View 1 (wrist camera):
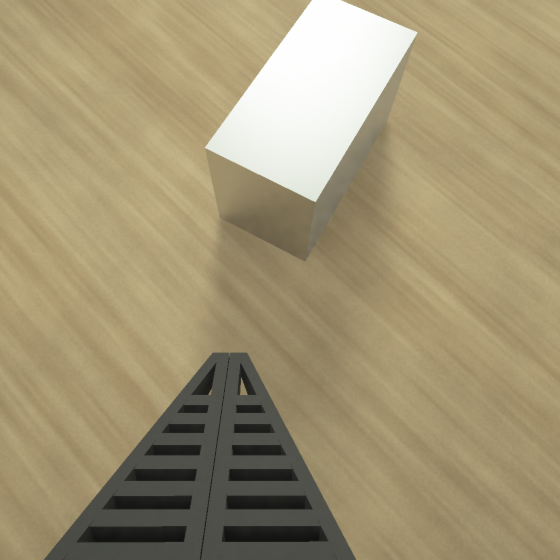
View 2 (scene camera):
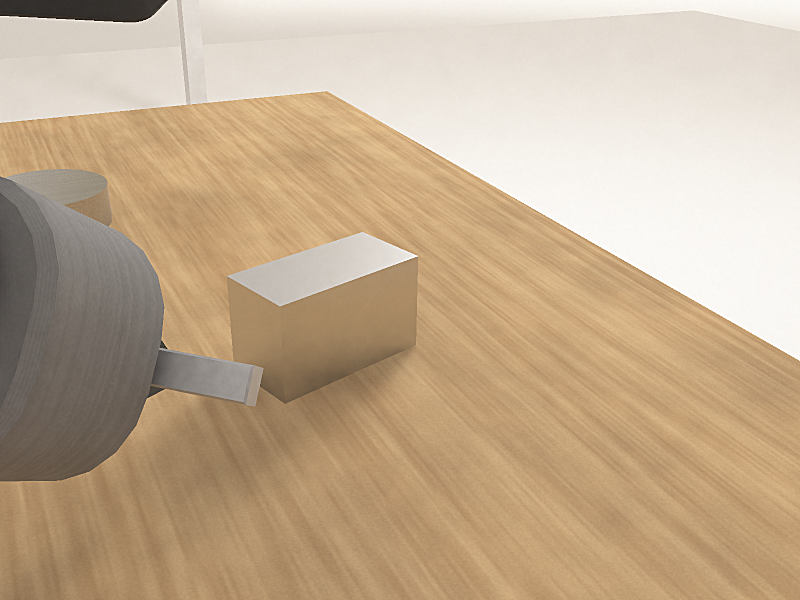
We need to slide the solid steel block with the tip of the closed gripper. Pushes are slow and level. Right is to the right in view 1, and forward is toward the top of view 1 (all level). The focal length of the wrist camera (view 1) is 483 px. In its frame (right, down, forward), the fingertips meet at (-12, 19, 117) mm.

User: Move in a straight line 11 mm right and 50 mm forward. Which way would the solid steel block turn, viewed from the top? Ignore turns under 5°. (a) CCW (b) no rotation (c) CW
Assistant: b
